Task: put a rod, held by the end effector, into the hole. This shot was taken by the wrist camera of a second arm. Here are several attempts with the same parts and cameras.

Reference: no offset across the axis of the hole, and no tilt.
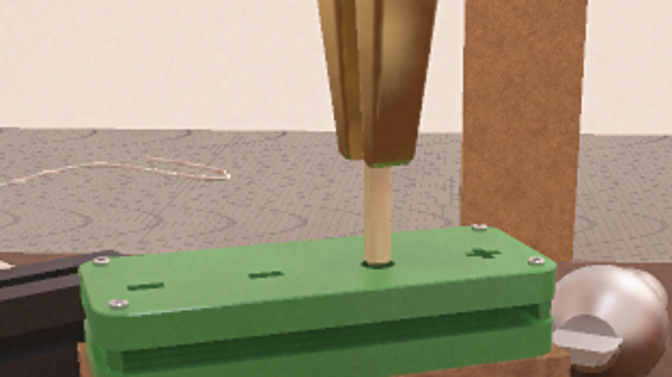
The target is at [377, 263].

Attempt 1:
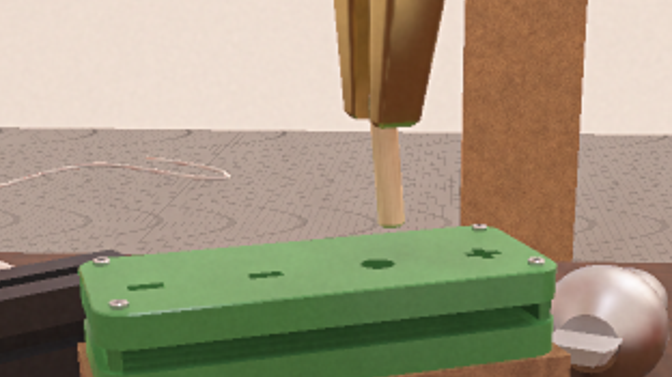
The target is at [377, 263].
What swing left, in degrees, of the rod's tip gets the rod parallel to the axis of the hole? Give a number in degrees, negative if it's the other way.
+5
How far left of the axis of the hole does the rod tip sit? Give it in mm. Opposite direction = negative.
-3.4
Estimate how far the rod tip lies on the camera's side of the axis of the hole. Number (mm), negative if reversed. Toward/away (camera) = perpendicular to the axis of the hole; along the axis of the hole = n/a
-0.5
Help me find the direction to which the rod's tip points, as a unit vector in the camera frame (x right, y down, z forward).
[0.08, 0.95, 0.30]

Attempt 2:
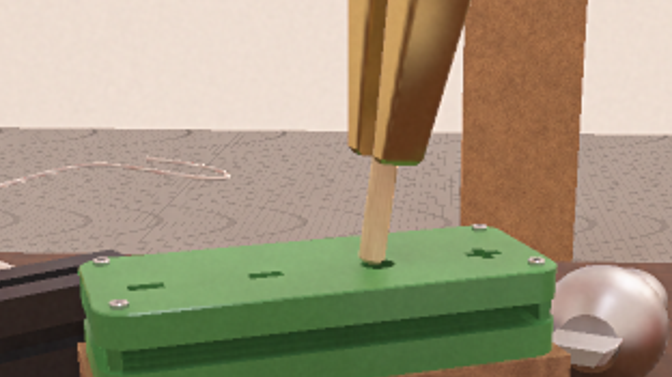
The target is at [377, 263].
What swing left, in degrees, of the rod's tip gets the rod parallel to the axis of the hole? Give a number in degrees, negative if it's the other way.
-8
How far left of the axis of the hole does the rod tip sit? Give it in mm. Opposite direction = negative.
+1.5
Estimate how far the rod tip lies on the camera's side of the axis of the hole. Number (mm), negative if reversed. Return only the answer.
+0.9
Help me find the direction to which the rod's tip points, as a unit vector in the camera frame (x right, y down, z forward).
[-0.14, 0.94, 0.31]

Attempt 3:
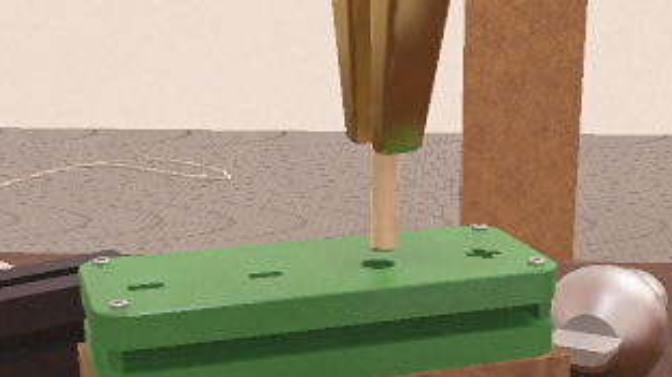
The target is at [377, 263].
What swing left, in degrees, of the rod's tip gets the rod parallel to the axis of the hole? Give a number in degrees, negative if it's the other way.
-2
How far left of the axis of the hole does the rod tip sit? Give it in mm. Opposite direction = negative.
-1.2
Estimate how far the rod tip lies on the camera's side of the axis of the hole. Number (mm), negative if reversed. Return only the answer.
-0.8
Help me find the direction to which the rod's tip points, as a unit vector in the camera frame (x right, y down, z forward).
[-0.03, 0.98, 0.17]

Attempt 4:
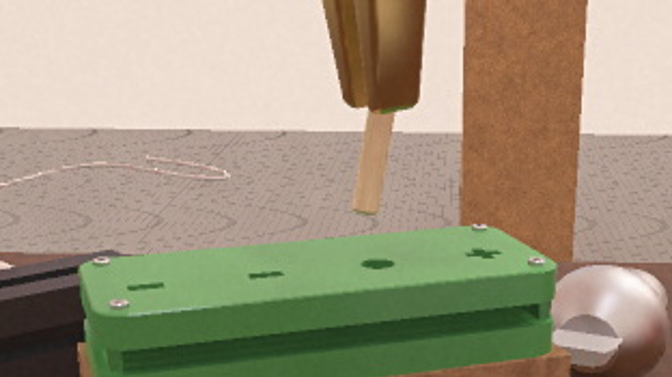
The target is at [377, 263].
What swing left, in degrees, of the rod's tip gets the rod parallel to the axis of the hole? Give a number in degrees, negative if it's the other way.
-10
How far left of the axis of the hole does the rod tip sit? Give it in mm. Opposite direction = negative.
+3.0
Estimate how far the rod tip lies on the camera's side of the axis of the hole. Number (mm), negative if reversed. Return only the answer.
+2.1
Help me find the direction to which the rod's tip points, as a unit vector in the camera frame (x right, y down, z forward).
[-0.17, 0.95, 0.25]

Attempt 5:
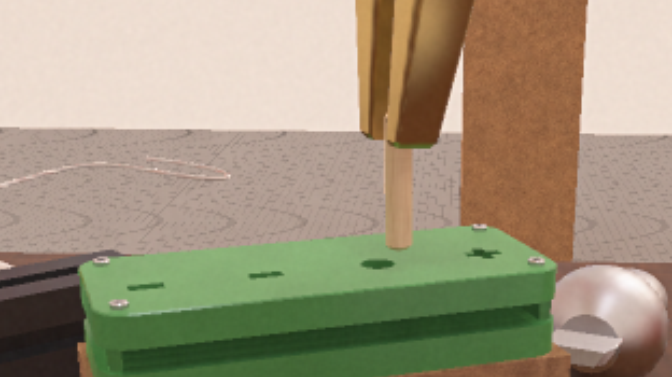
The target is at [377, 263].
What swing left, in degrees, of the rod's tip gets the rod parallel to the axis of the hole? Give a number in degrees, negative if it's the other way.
0
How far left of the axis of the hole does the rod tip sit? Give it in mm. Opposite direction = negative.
-4.9
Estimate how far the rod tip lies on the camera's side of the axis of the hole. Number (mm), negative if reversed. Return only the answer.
+5.2
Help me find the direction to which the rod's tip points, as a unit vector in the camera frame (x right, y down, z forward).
[0.00, 0.94, 0.35]

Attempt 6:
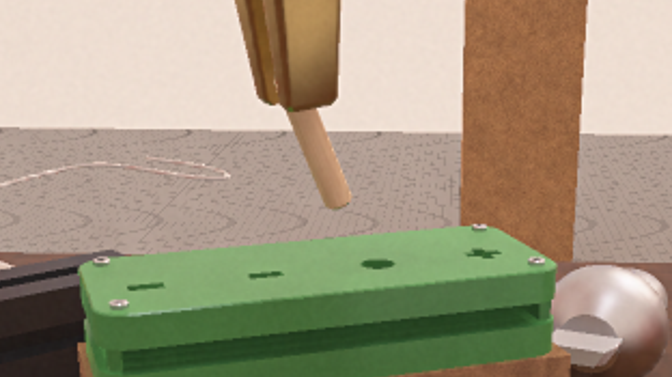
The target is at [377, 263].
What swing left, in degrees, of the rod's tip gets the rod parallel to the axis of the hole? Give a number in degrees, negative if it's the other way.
+19
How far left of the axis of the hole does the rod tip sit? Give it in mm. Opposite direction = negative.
+8.4
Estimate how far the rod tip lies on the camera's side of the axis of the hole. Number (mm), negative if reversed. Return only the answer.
+18.4
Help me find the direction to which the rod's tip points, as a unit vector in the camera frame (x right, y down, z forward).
[0.32, 0.78, 0.54]
